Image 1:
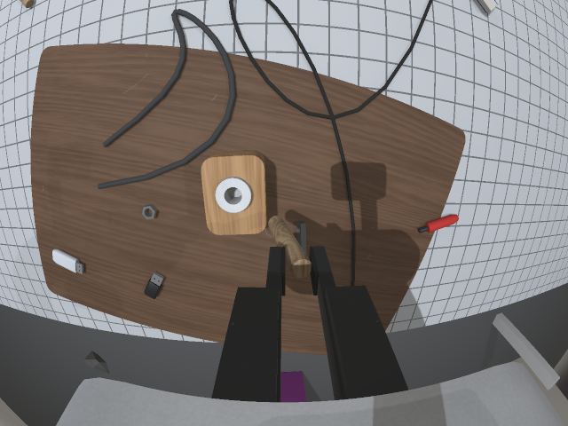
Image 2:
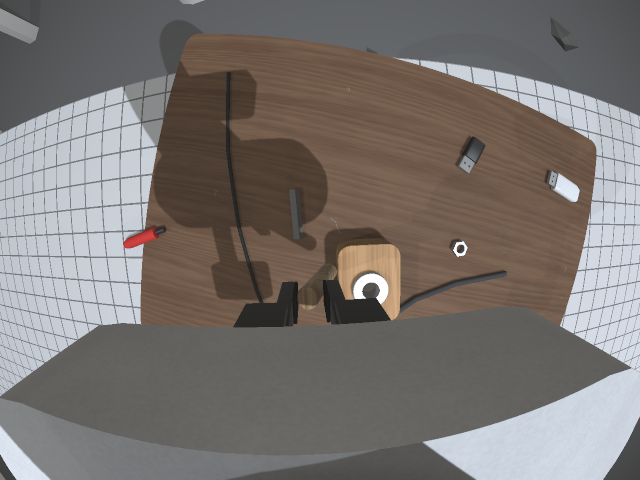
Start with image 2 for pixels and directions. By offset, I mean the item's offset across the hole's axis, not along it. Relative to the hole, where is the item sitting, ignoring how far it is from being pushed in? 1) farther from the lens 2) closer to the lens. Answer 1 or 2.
2
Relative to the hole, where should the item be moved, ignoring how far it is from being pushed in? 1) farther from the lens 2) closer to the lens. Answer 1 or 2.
1
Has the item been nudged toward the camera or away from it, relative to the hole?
Toward it
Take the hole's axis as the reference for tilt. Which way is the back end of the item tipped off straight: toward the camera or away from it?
The back end is tipped toward the camera.
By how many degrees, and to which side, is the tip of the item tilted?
10° to the right
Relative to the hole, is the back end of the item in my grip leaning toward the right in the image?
No
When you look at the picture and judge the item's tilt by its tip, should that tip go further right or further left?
The tip should go further left.
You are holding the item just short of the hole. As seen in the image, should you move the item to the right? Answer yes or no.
Yes
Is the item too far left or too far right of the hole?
left
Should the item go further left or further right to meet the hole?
right
